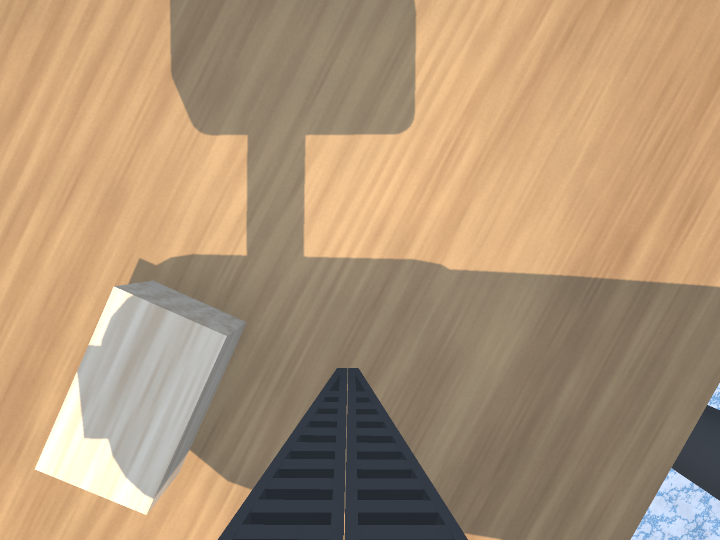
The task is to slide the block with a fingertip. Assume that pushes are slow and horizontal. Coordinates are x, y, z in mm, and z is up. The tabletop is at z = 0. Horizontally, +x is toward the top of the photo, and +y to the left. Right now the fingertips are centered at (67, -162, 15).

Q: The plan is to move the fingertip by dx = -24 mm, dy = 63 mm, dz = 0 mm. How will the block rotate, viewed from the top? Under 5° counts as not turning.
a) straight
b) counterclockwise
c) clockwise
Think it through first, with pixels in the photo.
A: The push goes from (347, 376) to (139, 455).
In the photo, it goes mostly left.
The center of mass is at (149, 389). Projected to the push's height, it's at (140, 395).
The push's line passes below the center of mass.
Pushing left, below the center of mass, turns it clockwise.
Answer: c
